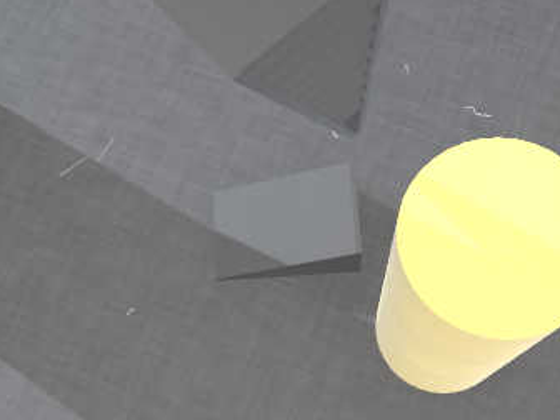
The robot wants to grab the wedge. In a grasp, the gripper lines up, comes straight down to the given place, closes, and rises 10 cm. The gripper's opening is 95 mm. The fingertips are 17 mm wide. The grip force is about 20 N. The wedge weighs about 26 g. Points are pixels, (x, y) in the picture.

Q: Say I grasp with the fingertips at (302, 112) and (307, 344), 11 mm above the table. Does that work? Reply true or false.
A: true
